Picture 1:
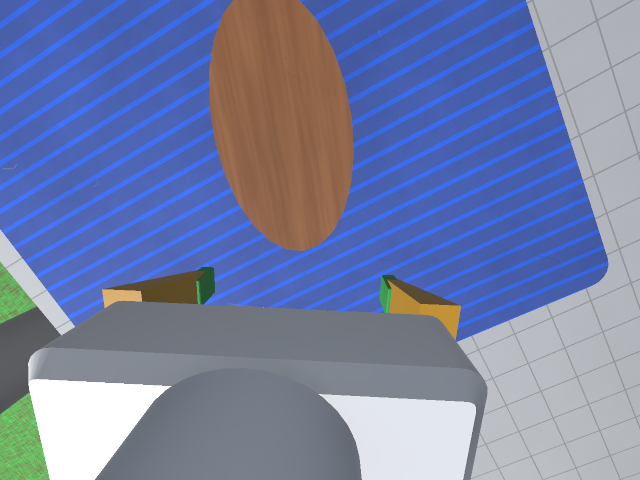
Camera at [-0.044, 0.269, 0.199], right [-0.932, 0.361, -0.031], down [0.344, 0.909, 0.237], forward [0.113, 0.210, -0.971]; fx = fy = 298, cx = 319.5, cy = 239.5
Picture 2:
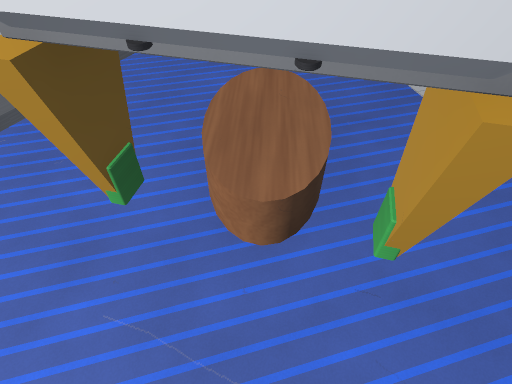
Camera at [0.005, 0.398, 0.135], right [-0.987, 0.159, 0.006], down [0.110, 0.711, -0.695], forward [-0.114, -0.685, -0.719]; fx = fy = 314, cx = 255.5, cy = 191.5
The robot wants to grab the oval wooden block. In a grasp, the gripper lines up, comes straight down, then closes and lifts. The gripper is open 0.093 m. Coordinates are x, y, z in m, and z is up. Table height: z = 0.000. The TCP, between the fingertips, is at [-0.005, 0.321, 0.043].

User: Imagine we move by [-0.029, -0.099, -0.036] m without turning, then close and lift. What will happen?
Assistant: It's held firmly, and lifts cleanly.

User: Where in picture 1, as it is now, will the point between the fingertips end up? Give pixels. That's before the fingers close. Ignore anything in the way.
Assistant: [285, 99]

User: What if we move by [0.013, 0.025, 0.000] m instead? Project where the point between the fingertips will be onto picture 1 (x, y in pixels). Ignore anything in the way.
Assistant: [292, 328]

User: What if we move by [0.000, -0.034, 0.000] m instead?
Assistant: [273, 228]

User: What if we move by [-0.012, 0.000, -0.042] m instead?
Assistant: [319, 254]

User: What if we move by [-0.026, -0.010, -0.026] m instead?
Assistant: [332, 240]

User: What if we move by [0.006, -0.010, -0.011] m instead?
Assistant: [283, 265]
